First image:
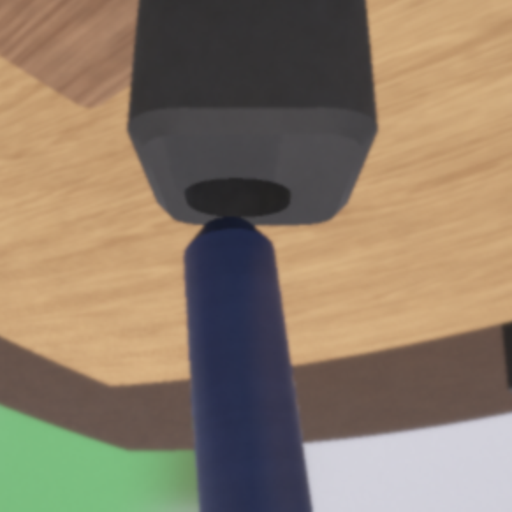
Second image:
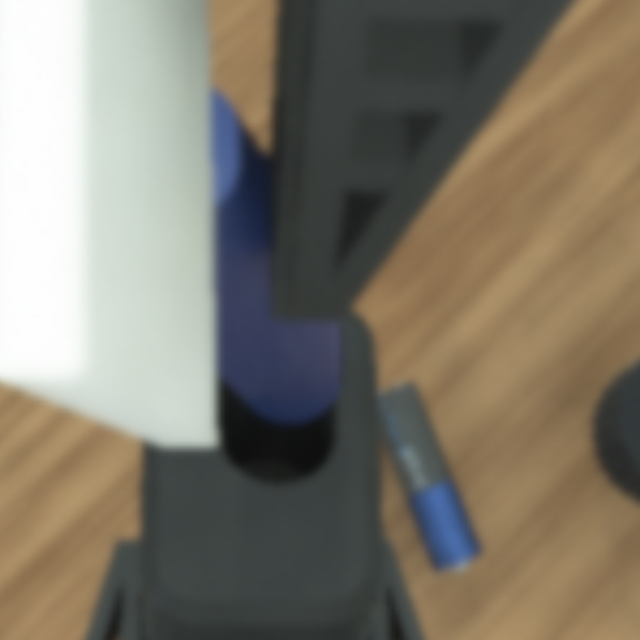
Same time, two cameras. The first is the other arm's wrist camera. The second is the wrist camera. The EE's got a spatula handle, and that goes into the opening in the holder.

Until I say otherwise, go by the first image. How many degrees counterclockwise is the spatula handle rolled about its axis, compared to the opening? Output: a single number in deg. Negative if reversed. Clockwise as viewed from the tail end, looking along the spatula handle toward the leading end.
0
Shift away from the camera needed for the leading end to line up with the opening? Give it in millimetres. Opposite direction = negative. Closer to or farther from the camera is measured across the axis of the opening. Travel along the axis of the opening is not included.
-5
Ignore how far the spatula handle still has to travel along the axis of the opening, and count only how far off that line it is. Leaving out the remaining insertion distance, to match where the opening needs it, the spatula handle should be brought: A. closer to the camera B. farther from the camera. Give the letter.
A
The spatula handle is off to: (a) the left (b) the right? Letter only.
a
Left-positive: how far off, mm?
1 mm
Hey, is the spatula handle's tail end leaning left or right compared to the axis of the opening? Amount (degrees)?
Right, 5°
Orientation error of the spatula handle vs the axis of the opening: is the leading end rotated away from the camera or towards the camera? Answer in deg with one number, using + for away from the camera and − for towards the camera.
20
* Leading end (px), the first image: (227, 236)
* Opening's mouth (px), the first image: (238, 199)
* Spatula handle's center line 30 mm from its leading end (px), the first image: (250, 461)
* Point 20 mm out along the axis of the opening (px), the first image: (236, 360)
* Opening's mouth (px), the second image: (277, 411)
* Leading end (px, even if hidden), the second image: (291, 355)
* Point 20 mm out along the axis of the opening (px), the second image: (285, 329)
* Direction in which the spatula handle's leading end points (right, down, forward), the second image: [0.10, 0.07, 0.99]
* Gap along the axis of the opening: 3 mm
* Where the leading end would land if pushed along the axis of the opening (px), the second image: (290, 369)
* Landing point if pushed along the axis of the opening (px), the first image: (227, 210)
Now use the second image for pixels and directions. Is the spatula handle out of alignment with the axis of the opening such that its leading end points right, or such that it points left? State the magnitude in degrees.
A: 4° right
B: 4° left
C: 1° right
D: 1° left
A
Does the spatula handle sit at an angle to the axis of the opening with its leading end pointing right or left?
Right
